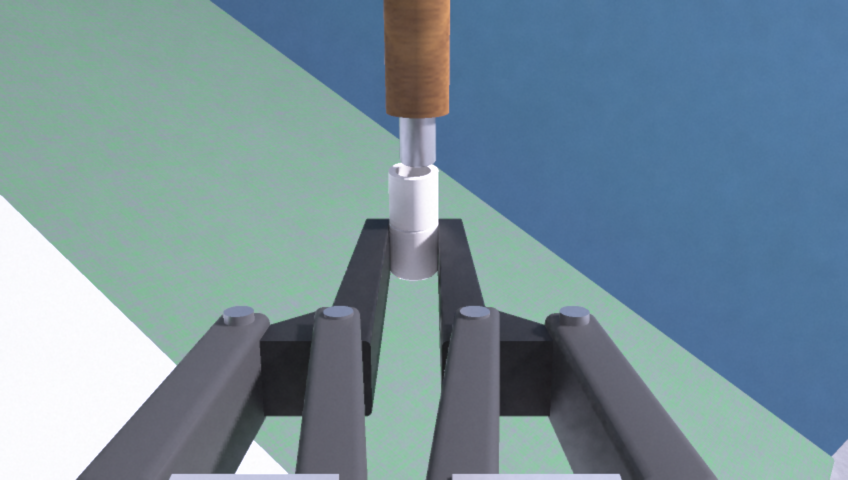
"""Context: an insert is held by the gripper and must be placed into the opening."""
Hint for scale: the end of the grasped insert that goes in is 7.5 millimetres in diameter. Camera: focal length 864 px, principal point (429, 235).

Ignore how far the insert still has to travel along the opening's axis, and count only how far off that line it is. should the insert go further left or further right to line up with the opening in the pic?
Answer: further left
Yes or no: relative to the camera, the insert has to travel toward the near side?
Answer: No
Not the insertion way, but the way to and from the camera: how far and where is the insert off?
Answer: 1.2 mm too close to the camera
